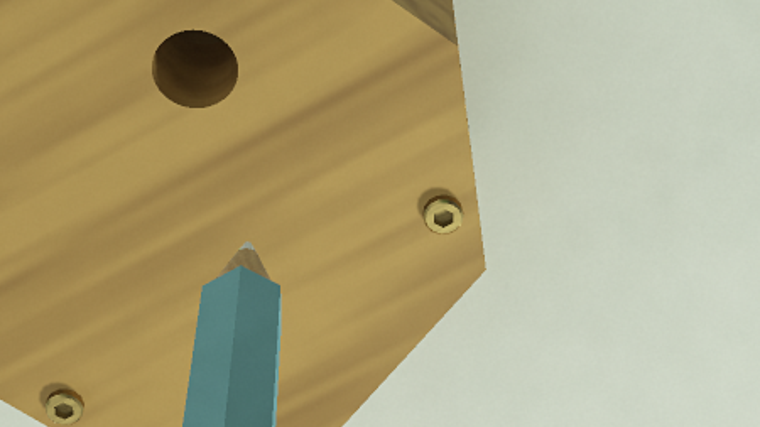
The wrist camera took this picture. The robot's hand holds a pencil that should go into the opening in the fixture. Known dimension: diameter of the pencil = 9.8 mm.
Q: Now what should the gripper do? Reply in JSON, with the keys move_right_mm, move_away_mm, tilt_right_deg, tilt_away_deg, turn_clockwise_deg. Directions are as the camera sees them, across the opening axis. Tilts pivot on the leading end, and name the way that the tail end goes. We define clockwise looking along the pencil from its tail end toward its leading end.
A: {"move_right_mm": -8.8, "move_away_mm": -3.1, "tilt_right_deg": 1, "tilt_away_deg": 6, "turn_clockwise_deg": 0}
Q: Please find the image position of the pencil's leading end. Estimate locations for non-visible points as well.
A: (247, 245)
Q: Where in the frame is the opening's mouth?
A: (195, 69)
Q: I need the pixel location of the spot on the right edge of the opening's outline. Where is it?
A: (238, 74)
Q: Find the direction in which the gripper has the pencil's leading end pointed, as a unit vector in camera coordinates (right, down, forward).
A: [-0.02, -0.41, 0.91]
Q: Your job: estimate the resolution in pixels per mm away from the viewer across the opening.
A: 6.8
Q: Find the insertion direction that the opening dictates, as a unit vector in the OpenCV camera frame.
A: [-0.02, -0.51, 0.86]
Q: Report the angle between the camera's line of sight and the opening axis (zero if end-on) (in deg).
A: 26
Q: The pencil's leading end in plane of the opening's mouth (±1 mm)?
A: No
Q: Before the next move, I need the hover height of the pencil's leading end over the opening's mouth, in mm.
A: 38
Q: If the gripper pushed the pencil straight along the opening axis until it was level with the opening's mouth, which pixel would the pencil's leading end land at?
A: (259, 97)
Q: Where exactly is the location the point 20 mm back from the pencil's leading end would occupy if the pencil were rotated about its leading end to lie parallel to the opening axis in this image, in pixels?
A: (240, 340)
